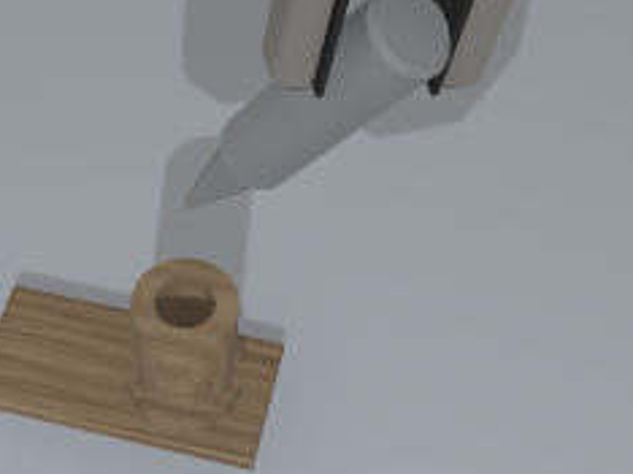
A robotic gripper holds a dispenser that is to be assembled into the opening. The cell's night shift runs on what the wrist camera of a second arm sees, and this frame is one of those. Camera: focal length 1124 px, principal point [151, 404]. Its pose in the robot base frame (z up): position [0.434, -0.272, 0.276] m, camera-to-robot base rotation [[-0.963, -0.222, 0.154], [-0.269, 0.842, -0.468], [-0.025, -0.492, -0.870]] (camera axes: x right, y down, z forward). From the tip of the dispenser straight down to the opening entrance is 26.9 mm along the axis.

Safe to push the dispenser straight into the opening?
Not yet. Tilt the dispenser's top 26° left and 18° to the far side, pivoting on its lower end. Move the dispenser 1 mm left and 4 mm to the near side. Then slide it straight in.

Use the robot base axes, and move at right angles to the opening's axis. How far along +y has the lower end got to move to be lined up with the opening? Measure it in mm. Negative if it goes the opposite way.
4

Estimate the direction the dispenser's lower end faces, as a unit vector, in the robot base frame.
[0.49, -0.16, -0.86]

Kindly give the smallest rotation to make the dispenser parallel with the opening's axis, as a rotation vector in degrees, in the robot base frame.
[9, 29, 0]

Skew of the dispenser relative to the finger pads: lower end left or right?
Left
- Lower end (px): [188, 204]
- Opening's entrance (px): [184, 302]
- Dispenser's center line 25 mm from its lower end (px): [252, 154]
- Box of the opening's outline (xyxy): [154, 277, 215, 328]
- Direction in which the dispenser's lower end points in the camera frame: [-0.40, 0.18, 0.90]
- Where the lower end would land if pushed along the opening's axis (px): [188, 286]
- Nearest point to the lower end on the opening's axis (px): [184, 220]
